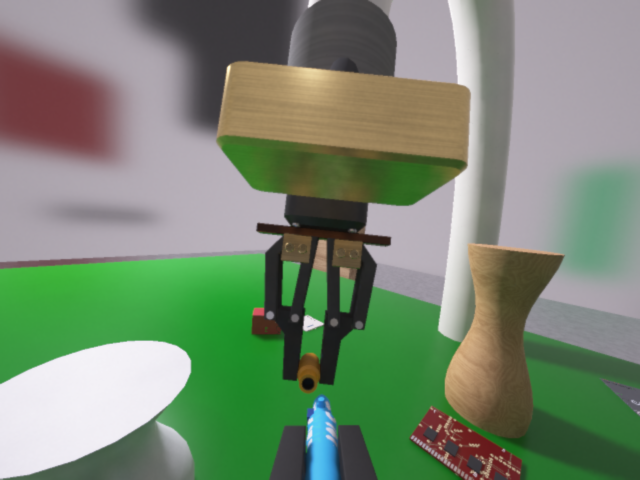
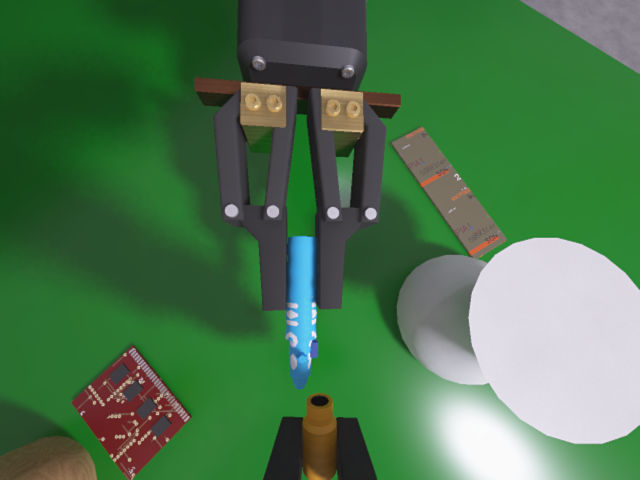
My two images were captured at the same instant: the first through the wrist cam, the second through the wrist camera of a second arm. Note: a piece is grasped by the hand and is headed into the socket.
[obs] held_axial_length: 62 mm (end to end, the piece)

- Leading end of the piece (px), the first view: (321, 397)
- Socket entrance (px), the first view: (308, 383)
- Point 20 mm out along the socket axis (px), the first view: (306, 408)
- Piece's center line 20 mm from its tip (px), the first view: (322, 424)
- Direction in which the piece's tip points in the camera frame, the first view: [0.01, 0.05, 1.00]
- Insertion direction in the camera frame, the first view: [0.00, 0.03, 1.00]
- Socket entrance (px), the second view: (319, 400)
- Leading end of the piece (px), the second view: (300, 386)
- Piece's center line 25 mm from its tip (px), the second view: (300, 325)
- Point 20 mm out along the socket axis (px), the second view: (319, 348)
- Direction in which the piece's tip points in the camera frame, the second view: [-0.01, 1.00, -0.05]
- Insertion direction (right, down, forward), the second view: [0.00, 1.00, -0.07]
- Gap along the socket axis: 2.4 mm
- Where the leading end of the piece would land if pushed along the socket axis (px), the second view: (299, 392)
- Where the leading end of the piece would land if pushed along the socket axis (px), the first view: (321, 395)

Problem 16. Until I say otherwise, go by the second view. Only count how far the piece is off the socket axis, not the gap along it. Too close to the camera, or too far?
Too far.

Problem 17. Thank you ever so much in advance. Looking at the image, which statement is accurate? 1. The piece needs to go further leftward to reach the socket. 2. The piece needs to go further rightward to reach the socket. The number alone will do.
2

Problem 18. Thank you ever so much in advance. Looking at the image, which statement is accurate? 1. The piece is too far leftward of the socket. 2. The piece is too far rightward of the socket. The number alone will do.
1
